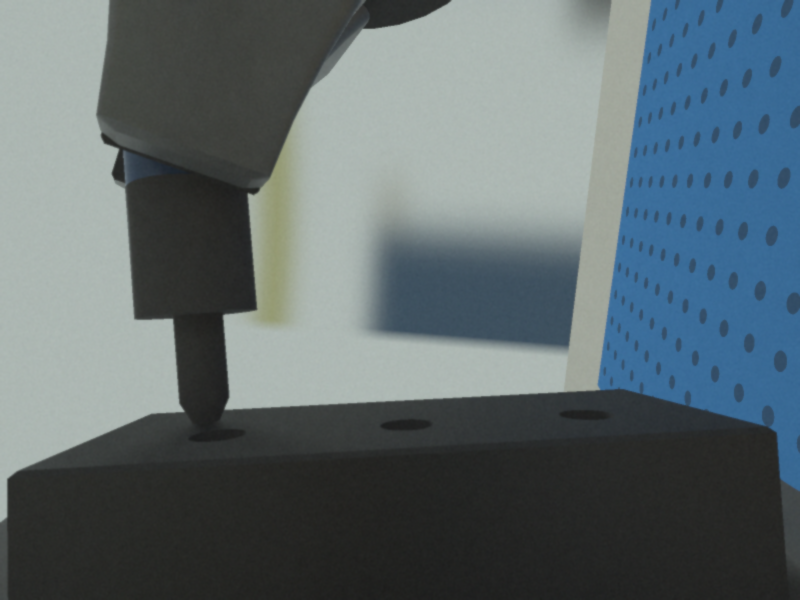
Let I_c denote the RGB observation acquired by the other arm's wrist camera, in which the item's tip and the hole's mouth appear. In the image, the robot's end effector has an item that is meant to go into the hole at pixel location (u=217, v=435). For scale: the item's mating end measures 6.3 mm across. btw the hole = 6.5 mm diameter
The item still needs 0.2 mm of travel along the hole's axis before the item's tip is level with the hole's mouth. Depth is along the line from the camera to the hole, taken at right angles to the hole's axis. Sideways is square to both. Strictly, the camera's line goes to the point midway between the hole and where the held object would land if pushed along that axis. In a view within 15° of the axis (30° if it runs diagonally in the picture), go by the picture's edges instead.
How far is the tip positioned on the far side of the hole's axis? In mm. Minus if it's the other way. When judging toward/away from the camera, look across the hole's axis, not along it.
8.6
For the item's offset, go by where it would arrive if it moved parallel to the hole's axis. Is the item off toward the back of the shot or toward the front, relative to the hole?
Toward the back
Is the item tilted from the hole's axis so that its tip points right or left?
Right
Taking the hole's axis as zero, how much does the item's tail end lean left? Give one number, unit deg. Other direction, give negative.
3
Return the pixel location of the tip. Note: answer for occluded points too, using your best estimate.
x=206, y=421
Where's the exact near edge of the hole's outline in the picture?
x=218, y=441
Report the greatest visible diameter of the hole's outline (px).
59 px
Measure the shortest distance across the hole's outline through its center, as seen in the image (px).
11 px
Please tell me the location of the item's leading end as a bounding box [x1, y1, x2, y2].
[192, 418, 220, 424]
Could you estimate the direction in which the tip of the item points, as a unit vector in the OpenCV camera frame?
[0.09, 0.99, -0.04]
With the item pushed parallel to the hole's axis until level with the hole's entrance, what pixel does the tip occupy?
x=206, y=423
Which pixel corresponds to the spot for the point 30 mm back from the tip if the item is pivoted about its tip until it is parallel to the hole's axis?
x=201, y=197
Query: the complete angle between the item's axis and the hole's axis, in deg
3°
